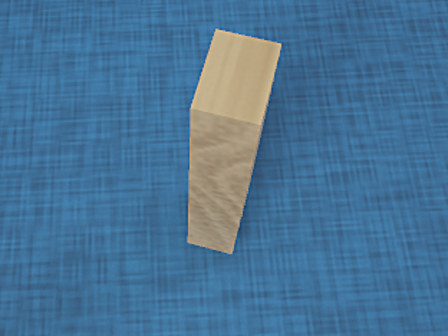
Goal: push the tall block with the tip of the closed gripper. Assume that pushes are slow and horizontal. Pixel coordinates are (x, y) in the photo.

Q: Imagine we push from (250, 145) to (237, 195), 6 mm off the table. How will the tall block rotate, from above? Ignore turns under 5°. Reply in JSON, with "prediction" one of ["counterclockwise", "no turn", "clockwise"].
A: {"prediction": "clockwise"}
